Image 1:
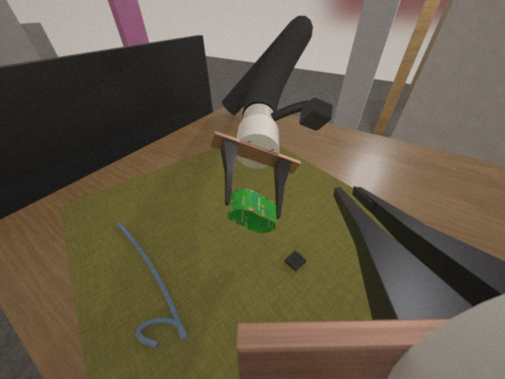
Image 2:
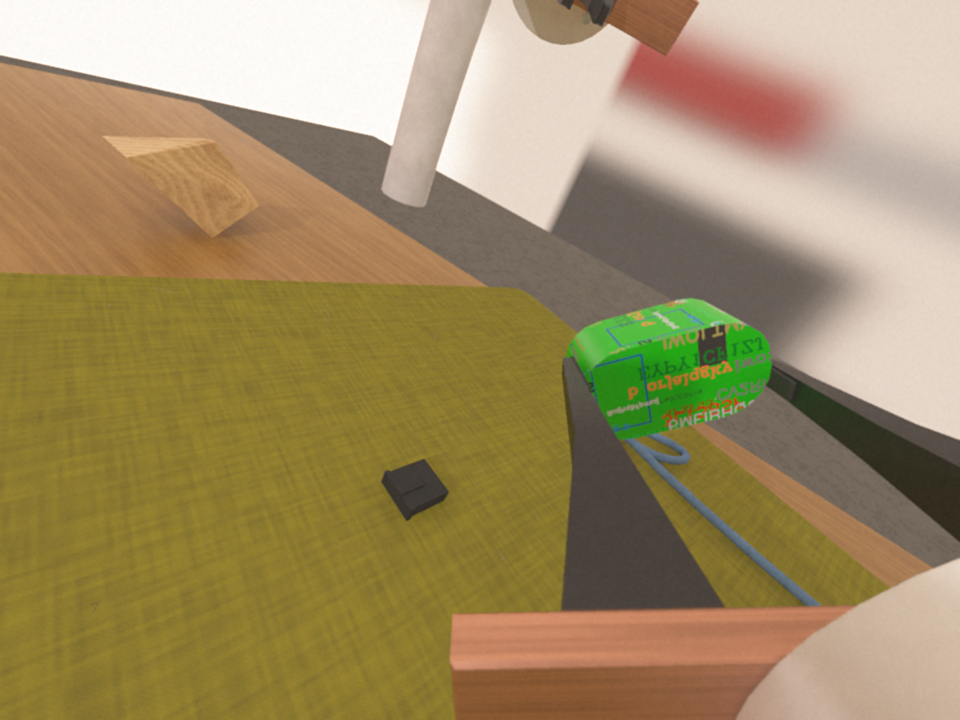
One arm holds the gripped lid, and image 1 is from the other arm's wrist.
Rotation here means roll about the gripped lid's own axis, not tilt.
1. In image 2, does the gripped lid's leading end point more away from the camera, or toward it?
Away
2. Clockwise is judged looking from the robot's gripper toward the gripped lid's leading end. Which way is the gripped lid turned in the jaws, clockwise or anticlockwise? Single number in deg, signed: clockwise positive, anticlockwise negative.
-15
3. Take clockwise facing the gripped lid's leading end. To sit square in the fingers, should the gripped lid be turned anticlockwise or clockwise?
Anticlockwise
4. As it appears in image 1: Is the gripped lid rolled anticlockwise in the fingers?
No
